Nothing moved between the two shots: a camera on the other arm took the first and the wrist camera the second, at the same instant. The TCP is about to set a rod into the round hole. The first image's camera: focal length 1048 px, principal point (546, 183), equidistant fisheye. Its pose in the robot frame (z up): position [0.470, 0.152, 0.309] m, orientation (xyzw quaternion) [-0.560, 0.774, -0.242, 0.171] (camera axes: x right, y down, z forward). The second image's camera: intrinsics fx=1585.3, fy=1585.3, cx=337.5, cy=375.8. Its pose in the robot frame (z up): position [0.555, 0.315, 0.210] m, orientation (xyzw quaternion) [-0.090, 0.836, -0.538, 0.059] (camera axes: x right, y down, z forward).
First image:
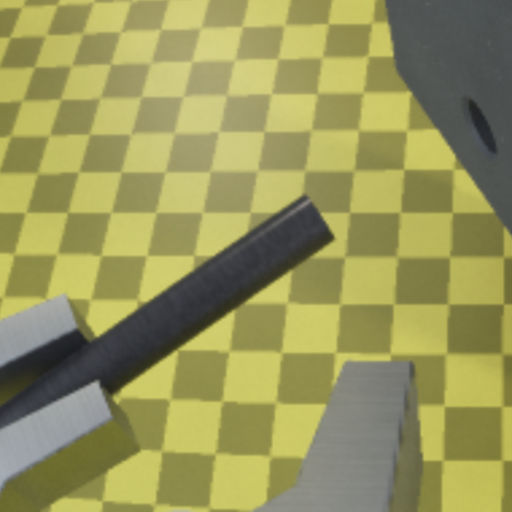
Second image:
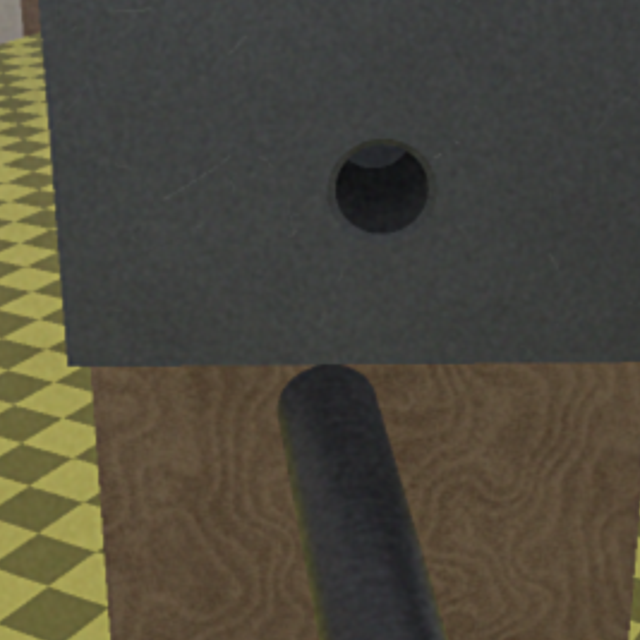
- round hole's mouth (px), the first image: (479, 128)
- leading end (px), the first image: (319, 217)
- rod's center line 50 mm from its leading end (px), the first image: (117, 357)
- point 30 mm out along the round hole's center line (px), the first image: (340, 195)
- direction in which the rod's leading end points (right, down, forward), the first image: [0.78, -0.55, 0.28]
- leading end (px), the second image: (327, 408)
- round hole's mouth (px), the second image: (382, 192)
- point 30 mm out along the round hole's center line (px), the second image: (393, 275)
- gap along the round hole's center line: 33.7 mm
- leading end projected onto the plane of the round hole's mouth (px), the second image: (324, 297)
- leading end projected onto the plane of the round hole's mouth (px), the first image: (464, 146)
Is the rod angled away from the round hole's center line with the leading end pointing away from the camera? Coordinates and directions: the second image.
no
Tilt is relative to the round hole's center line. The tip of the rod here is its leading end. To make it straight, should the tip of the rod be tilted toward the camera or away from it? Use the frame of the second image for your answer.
The tip should be tilted 5.5° away from the camera.
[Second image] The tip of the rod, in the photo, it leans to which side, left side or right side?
left
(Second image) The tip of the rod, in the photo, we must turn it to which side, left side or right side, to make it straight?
right
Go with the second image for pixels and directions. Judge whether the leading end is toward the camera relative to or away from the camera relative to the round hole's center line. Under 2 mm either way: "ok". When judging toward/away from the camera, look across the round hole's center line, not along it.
away
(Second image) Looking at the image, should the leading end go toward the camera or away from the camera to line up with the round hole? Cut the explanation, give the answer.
toward
